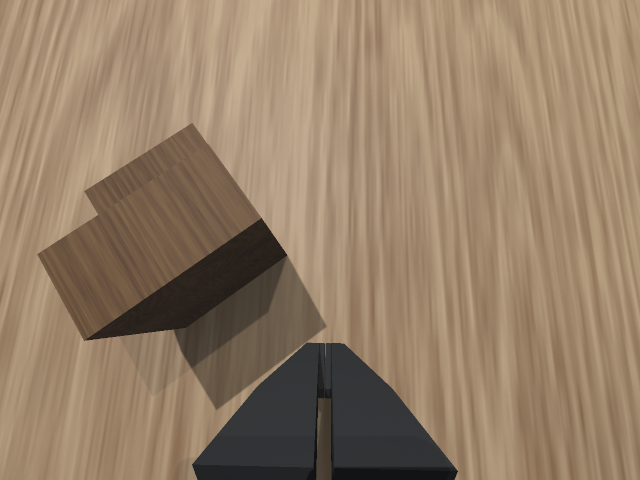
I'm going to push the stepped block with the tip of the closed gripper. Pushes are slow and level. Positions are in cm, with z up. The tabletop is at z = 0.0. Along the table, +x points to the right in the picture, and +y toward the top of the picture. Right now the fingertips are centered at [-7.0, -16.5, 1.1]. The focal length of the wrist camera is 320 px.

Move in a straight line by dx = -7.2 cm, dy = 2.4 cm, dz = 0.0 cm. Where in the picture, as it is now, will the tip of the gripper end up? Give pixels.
[156, 288]

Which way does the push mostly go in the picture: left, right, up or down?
left

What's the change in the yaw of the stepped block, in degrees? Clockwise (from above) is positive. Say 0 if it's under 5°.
31
